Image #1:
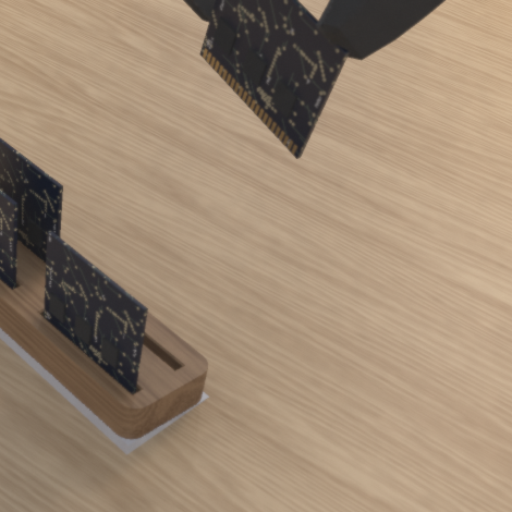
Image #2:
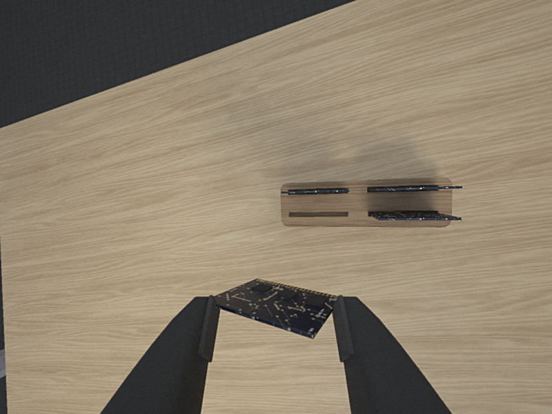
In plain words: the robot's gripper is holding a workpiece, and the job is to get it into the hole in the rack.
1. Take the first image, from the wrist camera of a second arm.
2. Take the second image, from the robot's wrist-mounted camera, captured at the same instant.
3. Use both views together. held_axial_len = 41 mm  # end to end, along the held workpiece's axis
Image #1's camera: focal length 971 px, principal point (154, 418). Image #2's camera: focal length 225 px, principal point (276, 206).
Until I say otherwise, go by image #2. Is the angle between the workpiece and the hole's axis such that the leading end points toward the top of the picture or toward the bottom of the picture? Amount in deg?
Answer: 7° down
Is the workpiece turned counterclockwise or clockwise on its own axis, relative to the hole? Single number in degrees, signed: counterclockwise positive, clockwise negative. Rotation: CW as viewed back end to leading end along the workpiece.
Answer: -3
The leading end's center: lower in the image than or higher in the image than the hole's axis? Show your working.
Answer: Leading end at (295, 288), hole at (317, 214)
Gap along the axis ≈ 81.9 mm
Pushed straight in, it lands at (308, 249)
Its miss has a component of 35.3 px toward the bottom of the picture
Scale that way ≈ 1.13 px/mm
Offset = 35.3 / 1.13 = 31.2 mm
=> lower
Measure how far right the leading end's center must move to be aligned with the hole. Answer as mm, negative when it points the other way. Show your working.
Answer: Leading end at (295, 288), hole at (317, 214)
Gap along the axis ≈ 81.9 mm
Pushed straight in, it lands at (308, 249)
Its miss has a component of 8.1 px left
Scale that way ≈ 1.15 px/mm
Offset = 8.1 / 1.15 = 7.0 mm
=> 7.0
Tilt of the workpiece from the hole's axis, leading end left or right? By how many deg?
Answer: 15° right
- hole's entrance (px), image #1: (131, 327)
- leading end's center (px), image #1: (249, 105)
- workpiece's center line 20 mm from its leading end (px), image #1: (267, 55)
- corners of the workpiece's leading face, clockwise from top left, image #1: (200, 55), (204, 54), (299, 156), (295, 158)
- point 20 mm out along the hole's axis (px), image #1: (136, 283)
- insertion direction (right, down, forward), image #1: [-0.12, 0.68, 0.72]
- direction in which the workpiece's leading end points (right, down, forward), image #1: [-0.19, 0.45, 0.87]
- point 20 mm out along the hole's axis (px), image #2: (316, 216)
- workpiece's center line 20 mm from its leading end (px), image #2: (277, 299)
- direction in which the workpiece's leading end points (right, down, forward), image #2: [0.47, 0.05, 0.88]
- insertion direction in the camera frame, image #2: [0.23, -0.07, 0.97]
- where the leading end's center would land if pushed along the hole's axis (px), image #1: (207, 307)
